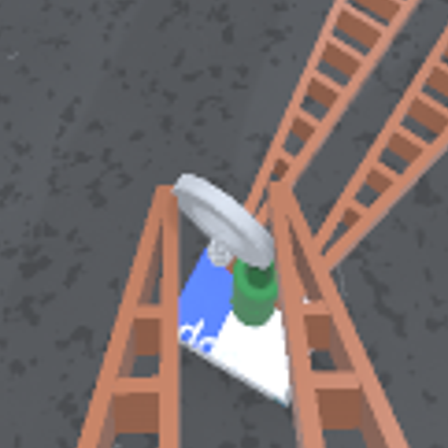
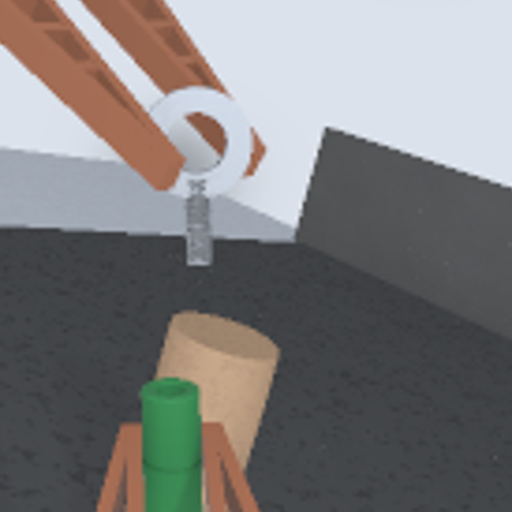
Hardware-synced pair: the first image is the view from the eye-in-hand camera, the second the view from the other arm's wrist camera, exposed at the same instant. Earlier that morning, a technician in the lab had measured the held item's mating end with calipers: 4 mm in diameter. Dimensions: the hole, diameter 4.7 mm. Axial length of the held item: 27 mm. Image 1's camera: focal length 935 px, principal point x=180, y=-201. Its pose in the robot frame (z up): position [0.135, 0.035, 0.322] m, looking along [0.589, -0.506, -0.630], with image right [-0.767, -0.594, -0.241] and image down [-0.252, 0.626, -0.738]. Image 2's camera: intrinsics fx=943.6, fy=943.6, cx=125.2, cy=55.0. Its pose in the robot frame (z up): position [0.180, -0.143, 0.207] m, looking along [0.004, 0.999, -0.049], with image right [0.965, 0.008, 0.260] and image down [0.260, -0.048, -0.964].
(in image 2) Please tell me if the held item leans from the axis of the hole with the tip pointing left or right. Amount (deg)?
0°

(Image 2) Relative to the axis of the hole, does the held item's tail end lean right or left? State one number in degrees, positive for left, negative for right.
0

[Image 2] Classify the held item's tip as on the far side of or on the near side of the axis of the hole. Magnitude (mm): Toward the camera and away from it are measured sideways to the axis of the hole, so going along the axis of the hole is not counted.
far side, 5.3 mm

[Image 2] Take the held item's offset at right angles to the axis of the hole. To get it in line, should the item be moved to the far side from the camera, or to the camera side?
To the camera side, 5.3 mm.

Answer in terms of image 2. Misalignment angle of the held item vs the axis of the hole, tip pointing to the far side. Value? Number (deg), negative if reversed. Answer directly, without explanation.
0

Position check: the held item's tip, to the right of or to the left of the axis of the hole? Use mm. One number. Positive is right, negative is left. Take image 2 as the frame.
4.7

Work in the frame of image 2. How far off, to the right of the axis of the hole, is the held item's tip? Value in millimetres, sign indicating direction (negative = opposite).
4.7
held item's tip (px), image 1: x=220, y=254
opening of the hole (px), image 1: x=258, y=272
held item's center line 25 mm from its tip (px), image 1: x=224, y=208
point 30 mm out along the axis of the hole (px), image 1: x=268, y=224
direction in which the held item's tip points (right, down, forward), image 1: [0.01, 0.63, 0.77]
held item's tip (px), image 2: x=199, y=262
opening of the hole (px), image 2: x=170, y=388
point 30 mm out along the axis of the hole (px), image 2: x=166, y=188
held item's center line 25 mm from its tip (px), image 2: x=194, y=100
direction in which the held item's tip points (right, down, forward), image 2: [0.03, 1.00, 0.05]
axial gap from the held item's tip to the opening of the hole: 17.4 mm
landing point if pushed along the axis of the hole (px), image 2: x=201, y=374
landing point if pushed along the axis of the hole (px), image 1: x=218, y=280

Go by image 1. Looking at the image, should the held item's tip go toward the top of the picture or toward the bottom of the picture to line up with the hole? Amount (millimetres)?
up, 1.1 mm

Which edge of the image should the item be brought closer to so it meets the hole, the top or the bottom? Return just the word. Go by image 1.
top
